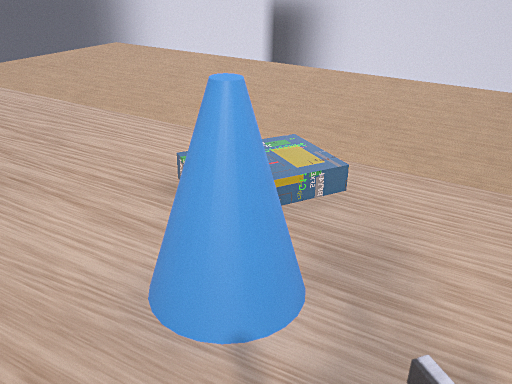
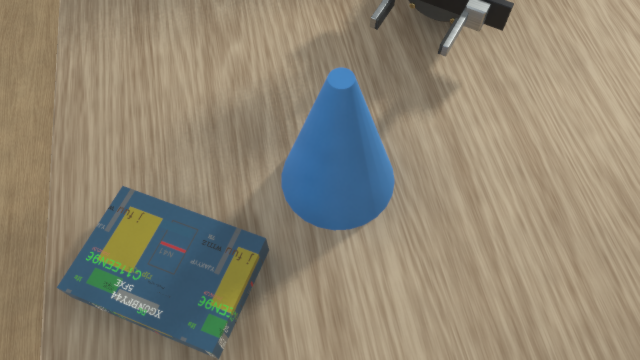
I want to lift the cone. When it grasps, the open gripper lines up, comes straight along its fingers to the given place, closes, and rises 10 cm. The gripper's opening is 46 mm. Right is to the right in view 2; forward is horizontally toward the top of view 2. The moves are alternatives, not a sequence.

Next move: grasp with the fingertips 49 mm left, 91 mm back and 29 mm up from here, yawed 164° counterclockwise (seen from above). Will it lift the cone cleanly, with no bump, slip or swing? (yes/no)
yes

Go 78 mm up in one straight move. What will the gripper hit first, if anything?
Nothing

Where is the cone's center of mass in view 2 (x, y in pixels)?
(338, 154)

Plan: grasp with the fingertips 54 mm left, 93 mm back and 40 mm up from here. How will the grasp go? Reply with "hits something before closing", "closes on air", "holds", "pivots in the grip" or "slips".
holds

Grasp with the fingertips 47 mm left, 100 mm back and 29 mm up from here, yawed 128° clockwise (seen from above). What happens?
It slips out of the fingers as they lift.

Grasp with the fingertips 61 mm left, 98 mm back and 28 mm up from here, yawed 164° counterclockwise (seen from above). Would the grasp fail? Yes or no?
Yes

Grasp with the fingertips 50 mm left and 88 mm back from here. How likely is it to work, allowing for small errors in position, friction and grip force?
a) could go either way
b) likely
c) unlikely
c

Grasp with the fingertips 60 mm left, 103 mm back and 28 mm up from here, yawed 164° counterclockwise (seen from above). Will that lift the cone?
No
